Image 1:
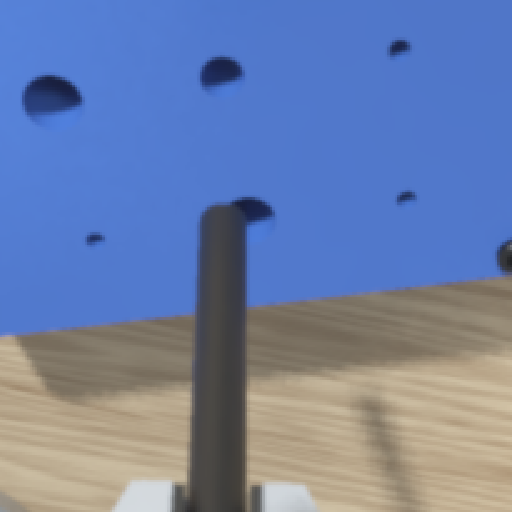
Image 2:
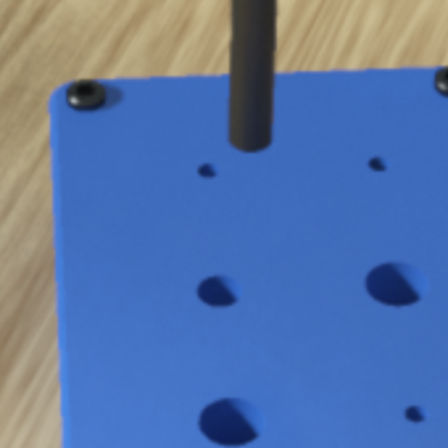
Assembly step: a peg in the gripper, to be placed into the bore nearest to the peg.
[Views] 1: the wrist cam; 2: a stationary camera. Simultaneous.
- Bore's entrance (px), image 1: (222,77)
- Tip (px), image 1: (222,222)
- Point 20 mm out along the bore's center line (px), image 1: (219,157)
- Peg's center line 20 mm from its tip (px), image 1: (220,330)
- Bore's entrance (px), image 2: (219,291)
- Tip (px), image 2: (250,137)
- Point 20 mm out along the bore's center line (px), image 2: (220,185)
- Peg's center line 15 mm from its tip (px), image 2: (252,51)
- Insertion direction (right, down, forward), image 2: [-0.02, 0.72, 0.69]
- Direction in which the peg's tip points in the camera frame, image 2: [-0.03, 0.73, 0.69]
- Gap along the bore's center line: 2.86 cm
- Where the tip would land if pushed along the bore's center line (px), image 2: (247,290)
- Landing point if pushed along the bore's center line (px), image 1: (226,102)

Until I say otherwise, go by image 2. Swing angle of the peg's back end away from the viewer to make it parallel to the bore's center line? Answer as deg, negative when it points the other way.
0
